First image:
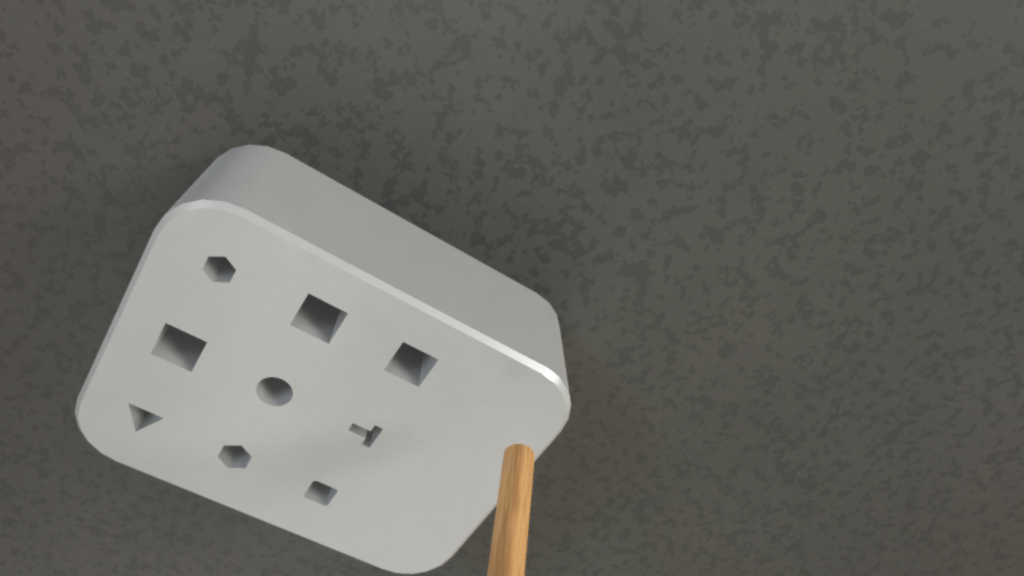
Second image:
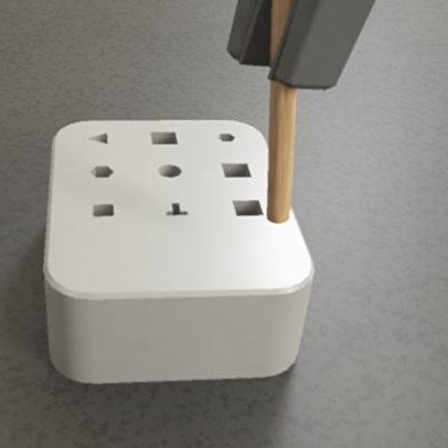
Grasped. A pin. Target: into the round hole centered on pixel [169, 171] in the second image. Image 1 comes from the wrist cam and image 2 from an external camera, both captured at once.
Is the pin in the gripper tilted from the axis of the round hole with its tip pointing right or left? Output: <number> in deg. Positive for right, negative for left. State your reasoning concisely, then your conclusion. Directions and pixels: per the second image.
Tip at (277, 219)
30 mm back along its center line: (283, 90)
If it were straight, that would be at (297, 94)
The difference has a component of 14.5 px left
At about 5.12 px/mm, that's 14.5 / 5.12 = 2.8 mm
Its rear end leans asin(2.8 / 30) = 5° that way, so its tip points right
=> 5
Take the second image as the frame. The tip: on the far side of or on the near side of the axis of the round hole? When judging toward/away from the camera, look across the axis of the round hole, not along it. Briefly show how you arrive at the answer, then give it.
The second image: tip at (277, 219), round hole at (169, 171)
The first image: tip at (519, 453), round hole at (274, 391)
Let g be the gap along the axis, d the offset away from the second image's camera, and s the offset to the right in the second image
s ≈ 27.2 mm
In the second image it looks -9.3 mm out along the axis: 0.85 g + 0.53 d - 0.04 s = -9.3
In the first image it looks 41.5 mm across the axis (right is positive): -0.95 d + 0.32 s = 41.5
Solving: g = 11.9 mm, d = -34.5 mm
=> Near side
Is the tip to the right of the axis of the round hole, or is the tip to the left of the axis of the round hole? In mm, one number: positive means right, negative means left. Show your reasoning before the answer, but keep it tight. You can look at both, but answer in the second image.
Tip at (277, 219), round hole at (169, 171)
Gap along the axis ≈ 11.9 mm
Pushed straight in, it lands at (271, 261)
Its miss has a component of 109.2 px right
Scale that way ≈ 4.02 px/mm
Offset = 109.2 / 4.02 = 27.2 mm
=> 27.2
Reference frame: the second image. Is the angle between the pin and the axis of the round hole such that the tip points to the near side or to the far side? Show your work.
If it were straight, the pin would be seen about 55° from end-on
It's seen about 59° from end-on
Its rear end leans 59 - 55 = 4° to the far side, so its tip points to the near side
=> Near side
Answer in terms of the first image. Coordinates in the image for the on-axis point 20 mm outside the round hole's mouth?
(242, 469)
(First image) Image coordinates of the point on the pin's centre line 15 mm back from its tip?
(511, 522)
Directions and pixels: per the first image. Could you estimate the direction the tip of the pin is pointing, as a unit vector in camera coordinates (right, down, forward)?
[0.09, -0.52, 0.85]
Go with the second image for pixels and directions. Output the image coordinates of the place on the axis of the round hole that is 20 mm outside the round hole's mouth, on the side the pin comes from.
(173, 103)
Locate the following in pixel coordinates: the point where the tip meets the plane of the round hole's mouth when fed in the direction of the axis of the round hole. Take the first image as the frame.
(517, 409)
